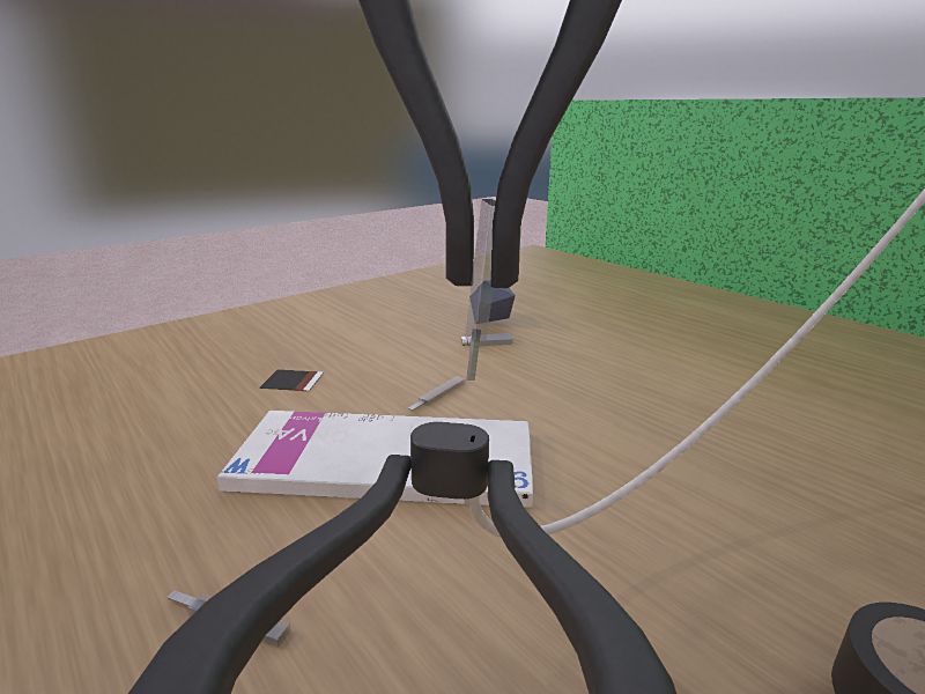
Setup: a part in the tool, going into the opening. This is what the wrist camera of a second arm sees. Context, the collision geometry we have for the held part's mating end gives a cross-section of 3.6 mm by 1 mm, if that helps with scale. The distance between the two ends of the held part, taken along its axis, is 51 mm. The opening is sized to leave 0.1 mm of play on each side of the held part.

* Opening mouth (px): (472, 438)
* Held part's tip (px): (470, 380)
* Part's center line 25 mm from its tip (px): (481, 294)
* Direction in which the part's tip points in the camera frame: [-0.12, 0.99, 0.02]
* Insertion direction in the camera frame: [-0.01, 0.93, 0.36]
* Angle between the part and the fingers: 22°
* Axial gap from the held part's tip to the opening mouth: 19 mm
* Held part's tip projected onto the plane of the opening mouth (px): (469, 437)
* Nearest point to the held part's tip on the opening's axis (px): (473, 381)
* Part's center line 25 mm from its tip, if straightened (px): (472, 296)
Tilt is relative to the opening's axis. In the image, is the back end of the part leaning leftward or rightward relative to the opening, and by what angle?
Rightward, 6°
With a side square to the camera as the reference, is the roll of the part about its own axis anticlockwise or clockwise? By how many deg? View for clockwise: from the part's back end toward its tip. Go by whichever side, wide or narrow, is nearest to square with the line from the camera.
Can't tell exactly from this view: somewhere between 65° clockwise and 21° clockwise. A closer look or another angle would help.
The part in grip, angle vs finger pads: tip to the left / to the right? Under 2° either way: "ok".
Left
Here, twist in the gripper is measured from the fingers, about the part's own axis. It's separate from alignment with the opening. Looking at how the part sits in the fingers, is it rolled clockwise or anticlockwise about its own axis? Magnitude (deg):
Hard to tell from this view: probably between 52° clockwise and 8° clockwise. I'd look again from closer, or from another side.
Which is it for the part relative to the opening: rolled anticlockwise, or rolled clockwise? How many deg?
Hard to tell from this view: somewhere between 32° clockwise and 12° anticlockwise. A closer look or another angle would help.
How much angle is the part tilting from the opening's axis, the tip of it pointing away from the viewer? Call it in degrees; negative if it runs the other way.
-20
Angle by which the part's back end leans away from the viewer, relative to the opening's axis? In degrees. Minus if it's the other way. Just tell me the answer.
+20
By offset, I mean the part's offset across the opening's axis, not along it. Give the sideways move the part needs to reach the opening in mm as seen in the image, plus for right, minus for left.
+1 mm
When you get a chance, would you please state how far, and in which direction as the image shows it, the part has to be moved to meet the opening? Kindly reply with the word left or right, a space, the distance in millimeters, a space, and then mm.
right 1 mm
